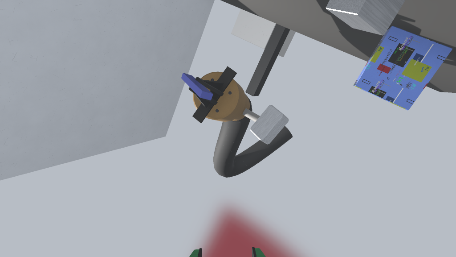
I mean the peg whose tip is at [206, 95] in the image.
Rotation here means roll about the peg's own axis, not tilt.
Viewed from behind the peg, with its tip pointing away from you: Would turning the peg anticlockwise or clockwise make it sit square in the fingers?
Anticlockwise
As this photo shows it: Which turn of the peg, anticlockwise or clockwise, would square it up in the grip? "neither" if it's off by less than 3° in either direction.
Clockwise
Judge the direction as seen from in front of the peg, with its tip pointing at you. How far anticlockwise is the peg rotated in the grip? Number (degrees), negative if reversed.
16.4
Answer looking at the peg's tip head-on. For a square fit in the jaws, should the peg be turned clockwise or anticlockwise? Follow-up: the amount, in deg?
Clockwise, 16.4°
